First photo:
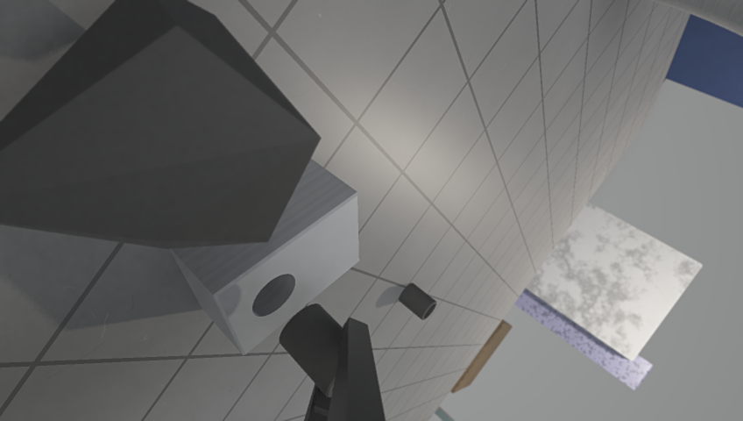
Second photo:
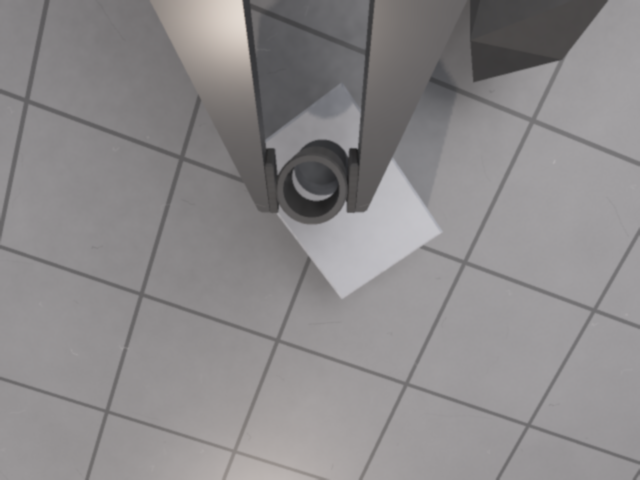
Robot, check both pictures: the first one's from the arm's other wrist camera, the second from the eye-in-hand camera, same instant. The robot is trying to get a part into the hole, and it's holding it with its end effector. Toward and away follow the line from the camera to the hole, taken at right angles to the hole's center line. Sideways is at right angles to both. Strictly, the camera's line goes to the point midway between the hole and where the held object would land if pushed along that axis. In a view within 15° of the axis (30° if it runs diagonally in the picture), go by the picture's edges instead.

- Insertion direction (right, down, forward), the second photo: [0.00, -0.26, 0.96]
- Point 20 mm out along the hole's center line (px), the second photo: (322, 177)
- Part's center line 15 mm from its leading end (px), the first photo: (336, 362)
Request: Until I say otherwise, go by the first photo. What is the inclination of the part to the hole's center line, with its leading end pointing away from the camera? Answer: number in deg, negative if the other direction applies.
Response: -1.4
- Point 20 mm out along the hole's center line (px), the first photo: (320, 340)
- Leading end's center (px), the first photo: (300, 324)
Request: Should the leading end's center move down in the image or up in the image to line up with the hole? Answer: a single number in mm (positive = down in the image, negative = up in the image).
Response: -1
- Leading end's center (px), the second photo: (316, 177)
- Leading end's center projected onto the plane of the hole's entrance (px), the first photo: (275, 298)
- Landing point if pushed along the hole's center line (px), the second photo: (316, 171)
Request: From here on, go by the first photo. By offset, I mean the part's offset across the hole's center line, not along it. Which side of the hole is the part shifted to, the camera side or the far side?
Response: The far side, 2 mm.
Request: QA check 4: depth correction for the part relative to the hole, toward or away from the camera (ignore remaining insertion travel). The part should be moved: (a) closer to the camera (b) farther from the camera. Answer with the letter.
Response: a
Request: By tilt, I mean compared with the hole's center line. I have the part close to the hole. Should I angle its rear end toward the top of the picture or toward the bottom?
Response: Top
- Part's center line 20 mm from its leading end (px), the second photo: (311, 189)
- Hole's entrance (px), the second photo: (322, 167)
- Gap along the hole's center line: 12 mm
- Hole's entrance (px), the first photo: (274, 295)
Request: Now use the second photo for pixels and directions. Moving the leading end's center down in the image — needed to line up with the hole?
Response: No
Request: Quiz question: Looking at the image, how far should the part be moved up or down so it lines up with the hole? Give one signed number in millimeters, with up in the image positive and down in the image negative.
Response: +1 mm
